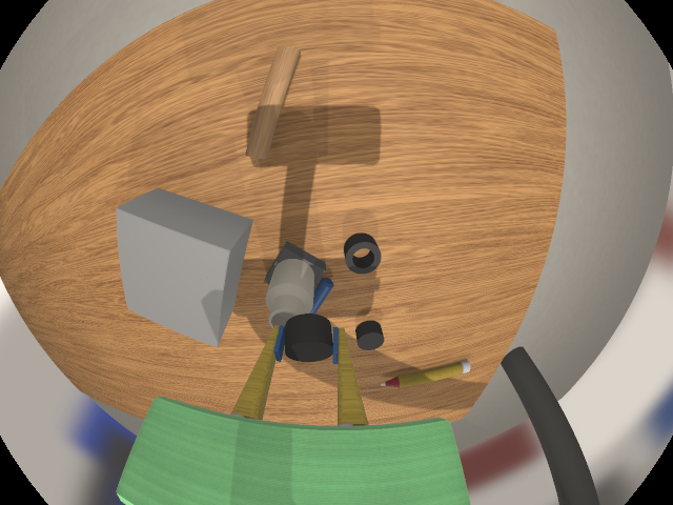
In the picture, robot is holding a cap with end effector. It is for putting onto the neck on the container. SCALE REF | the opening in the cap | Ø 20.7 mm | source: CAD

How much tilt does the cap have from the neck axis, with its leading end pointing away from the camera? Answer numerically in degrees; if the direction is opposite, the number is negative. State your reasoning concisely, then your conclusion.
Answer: If it were straight, the cap would be seen about 45° from end-on
It's seen about 59° from end-on
Its tail end leans 59 - 45 = 14° further from the camera, so its leading end points nearer to the camera
=> -14
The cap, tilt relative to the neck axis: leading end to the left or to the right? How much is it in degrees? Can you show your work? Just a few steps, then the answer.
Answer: Leading end at [308, 326]
10 mm back along its center line: [308, 342]
If it were straight, that would be at [307, 340]
The difference has a component of 2.1 px to the right
At about 2.01 px/mm, that's 2.1 / 2.01 = 1.0 mm
Its tail end leans asin(1.0 / 10) = 6° that way, so its leading end points to the left
=> left, 6°
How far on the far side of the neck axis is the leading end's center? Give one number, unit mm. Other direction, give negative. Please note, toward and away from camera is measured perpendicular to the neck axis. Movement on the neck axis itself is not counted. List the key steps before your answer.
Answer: Leading end at [308, 326], neck at [285, 323]
Gap along the axis ≈ 5.0 mm
Pushed straight on, it lands at [308, 319]
Its miss has a component of 6.6 px nearer to the camera
Scale that way ≈ 1.29 px/mm
Offset = 6.6 / 1.29 = 5.1 mm
=> -5.1
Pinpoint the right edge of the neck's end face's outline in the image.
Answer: [303, 325]
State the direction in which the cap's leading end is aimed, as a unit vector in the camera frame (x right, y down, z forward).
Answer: [-0.11, -0.66, 0.75]
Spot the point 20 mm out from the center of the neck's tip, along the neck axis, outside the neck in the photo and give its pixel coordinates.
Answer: [281, 351]
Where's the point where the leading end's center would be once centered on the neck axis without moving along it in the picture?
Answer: [284, 329]
